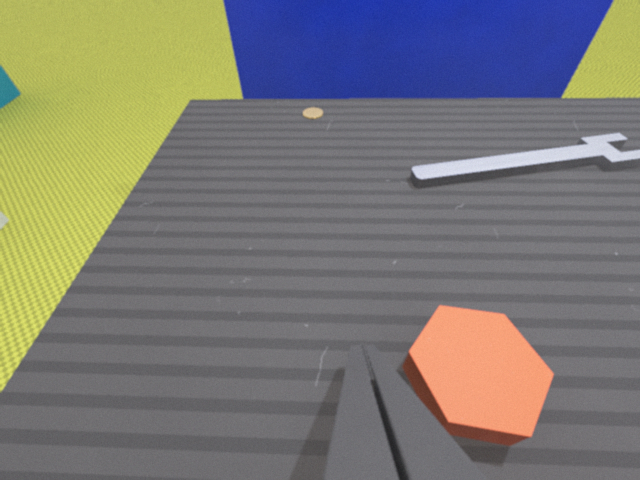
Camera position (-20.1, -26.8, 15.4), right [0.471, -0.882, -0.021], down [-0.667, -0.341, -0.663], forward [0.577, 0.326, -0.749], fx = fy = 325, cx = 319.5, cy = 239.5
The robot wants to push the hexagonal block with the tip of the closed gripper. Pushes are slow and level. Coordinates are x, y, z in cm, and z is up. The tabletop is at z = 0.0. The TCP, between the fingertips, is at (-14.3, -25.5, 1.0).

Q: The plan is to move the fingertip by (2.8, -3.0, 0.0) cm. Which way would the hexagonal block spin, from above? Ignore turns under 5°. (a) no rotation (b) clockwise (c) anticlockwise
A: b

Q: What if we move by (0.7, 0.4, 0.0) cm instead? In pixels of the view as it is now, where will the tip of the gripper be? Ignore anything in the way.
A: (360, 339)

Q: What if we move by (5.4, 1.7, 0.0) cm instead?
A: (372, 259)

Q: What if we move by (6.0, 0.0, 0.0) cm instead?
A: (404, 262)
